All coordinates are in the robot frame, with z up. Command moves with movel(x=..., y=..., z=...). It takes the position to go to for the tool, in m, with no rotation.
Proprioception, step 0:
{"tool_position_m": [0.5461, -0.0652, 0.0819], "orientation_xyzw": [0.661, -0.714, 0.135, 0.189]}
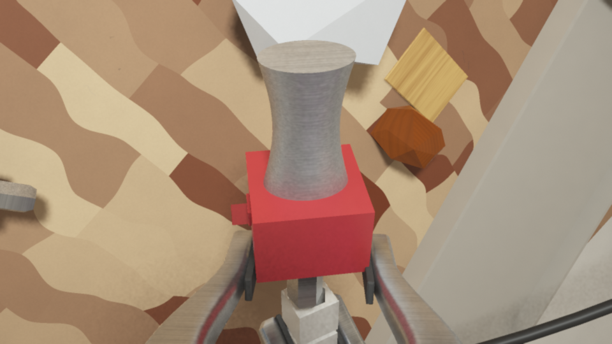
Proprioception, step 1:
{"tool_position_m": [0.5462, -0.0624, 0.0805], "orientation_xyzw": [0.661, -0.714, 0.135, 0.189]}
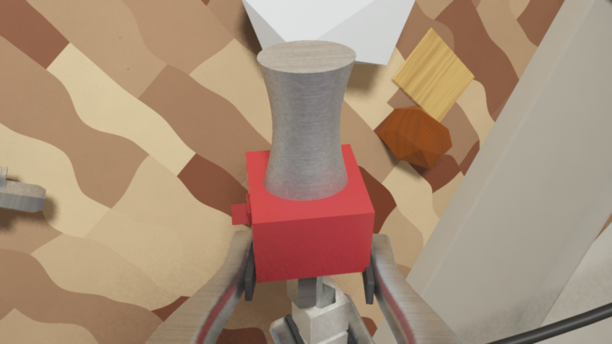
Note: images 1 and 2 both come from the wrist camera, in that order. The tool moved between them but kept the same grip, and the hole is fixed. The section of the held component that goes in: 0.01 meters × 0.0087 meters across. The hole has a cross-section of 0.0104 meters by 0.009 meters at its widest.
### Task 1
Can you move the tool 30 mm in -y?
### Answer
movel(x=0.5462, y=-0.0924, z=0.0805)
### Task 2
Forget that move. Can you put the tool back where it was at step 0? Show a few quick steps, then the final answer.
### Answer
Now at [0.5462, -0.0624, 0.0805]
Move by [-0.0001, -0.0028, 0.0014]
x: 0.5462 - 0.0001 = 0.5461
y: -0.0624 - 0.0028 = -0.0652
z: 0.0805 + 0.0014 = 0.0819
Answer: movel(x=0.5461, y=-0.0652, z=0.0819)
